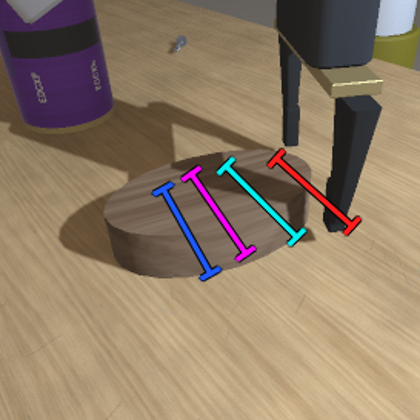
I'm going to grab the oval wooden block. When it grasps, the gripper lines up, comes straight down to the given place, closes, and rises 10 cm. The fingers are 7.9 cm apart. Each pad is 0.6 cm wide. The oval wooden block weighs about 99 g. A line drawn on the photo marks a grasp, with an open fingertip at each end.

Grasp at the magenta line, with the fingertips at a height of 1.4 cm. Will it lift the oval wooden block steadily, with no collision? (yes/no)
yes
